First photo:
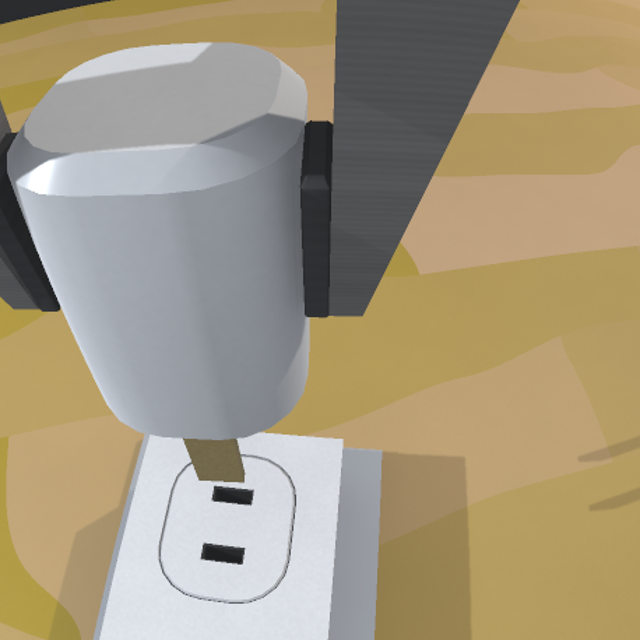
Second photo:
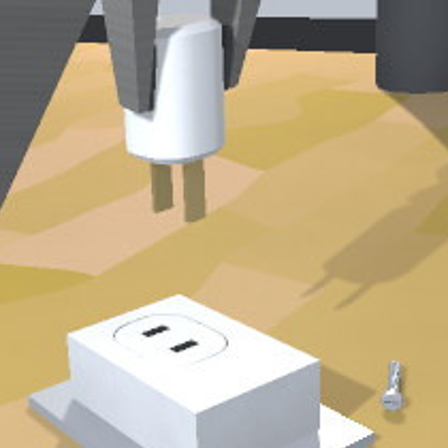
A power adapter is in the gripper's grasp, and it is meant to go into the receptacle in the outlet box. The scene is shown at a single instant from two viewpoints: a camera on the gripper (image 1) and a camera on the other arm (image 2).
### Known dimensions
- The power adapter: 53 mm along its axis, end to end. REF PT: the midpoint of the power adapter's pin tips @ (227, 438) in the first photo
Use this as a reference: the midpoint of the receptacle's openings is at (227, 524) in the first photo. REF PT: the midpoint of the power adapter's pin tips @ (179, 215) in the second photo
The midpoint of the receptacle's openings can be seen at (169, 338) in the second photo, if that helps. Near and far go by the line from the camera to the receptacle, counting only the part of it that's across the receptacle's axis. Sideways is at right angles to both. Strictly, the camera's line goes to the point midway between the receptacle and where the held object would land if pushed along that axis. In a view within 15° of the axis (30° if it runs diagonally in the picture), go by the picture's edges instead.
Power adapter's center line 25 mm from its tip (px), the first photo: (199, 323)
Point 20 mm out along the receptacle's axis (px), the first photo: (211, 480)
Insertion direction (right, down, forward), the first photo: [-0.04, 0.67, 0.74]
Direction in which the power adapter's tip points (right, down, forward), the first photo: [-0.04, 0.67, 0.74]
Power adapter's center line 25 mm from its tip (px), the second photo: (174, 127)
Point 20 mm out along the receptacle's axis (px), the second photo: (166, 273)
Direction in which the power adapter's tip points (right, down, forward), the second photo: [0.10, 0.94, 0.32]
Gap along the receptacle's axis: 36 mm
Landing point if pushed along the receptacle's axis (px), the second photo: (184, 333)
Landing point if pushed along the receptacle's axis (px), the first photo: (252, 529)
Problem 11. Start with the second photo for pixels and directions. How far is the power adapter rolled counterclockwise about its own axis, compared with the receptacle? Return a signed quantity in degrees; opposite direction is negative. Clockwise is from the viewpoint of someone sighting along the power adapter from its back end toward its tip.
3.9
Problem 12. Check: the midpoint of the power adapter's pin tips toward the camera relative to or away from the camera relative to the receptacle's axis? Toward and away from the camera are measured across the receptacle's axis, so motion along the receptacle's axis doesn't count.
Away
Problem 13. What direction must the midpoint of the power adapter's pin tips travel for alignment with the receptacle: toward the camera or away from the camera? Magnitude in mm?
3 mm toward
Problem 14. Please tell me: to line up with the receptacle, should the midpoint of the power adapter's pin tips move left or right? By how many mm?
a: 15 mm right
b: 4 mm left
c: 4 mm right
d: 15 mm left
b
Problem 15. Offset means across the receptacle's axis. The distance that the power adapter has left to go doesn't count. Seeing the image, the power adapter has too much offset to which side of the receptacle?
The right
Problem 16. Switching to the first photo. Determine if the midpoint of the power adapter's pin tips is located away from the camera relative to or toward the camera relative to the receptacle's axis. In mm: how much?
3 mm toward
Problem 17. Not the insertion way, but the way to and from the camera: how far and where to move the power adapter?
3 mm farther from the camera
